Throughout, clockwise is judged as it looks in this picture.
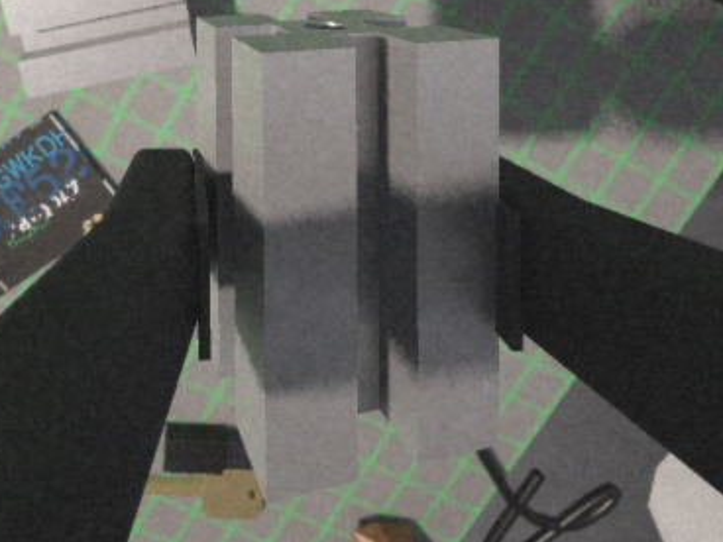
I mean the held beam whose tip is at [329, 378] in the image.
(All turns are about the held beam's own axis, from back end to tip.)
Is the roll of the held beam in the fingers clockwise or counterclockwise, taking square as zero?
Counterclockwise
